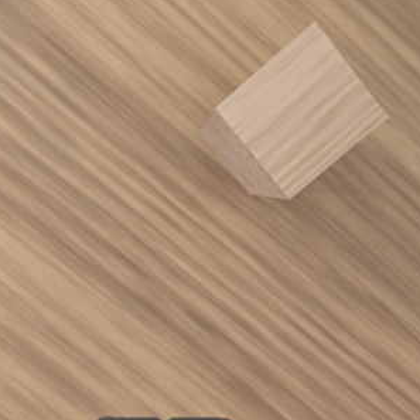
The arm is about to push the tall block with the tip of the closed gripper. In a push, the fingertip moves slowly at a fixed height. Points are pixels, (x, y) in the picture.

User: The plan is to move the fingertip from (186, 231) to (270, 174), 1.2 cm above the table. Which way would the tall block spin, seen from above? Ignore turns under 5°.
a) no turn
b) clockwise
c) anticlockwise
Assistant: c
